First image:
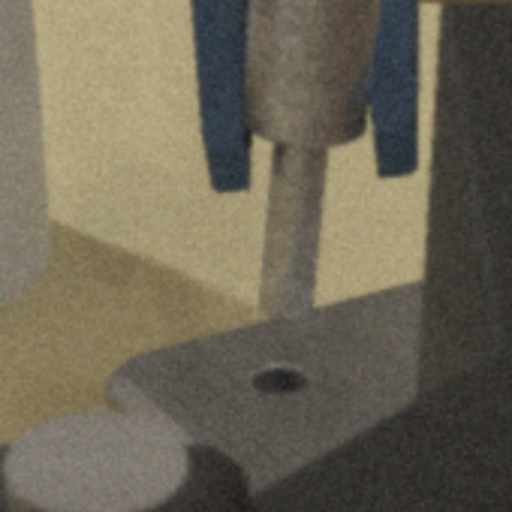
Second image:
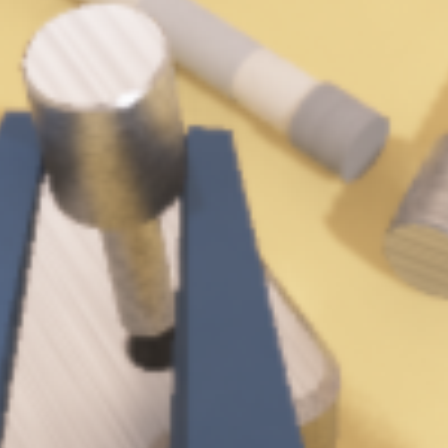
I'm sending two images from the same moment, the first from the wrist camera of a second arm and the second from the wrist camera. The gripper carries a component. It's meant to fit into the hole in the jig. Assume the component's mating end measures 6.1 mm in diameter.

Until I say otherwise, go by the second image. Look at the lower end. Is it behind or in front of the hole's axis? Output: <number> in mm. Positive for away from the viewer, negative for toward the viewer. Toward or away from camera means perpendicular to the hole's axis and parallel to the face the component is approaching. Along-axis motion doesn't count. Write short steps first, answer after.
The second image: lower end at (148, 317), hole at (157, 344)
The first image: lower end at (285, 313), hole at (279, 378)
Let g be the gap along the axis, d the offset away from the second image's camera, and s the offset to the right in the second image
s ≈ -0.8 mm
In the second image it looks 2.8 mm out along the axis: 0.6 g + 0.8 d = 2.8
In the first image it looks 7.0 mm out along the axis: 0.89 g - 0.46 d - 0.02 s = 7.0
Solving: g = 7.0 mm, d = -1.7 mm
Answer: -1.7

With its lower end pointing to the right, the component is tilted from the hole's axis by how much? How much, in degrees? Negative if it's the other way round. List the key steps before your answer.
Lower end at (148, 317)
30 mm back along its center line: (108, 121)
If it were straight, that would be at (143, 117)
The difference has a component of 34.4 px to the left
At about 10.71 px/mm, that's 34.4 / 10.71 = 3.2 mm
Its rear end leans asin(3.2 / 30) = 6° that way, so its lower end points to the right
Answer: 6

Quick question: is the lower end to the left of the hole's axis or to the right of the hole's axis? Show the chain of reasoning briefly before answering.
Lower end at (148, 317), hole at (157, 344)
Gap along the axis ≈ 7.0 mm
Pushed straight in, it lands at (150, 358)
Its miss has a component of 7.5 px to the left
Scale that way ≈ 9.41 px/mm
Offset = 7.5 / 9.41 = 0.8 mm
Answer: left

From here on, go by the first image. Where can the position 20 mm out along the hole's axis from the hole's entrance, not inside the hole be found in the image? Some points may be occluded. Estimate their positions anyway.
(276, 210)

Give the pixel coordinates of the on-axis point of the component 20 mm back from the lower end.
(301, 144)

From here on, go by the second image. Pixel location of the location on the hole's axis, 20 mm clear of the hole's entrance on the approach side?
(154, 221)

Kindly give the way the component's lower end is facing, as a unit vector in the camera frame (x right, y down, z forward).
[0.08, 0.76, 0.64]

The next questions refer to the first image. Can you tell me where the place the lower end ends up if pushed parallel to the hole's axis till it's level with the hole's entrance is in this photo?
(286, 370)

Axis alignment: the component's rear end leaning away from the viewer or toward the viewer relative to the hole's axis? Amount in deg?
1° away

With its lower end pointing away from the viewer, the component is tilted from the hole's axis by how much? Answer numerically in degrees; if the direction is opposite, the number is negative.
-1
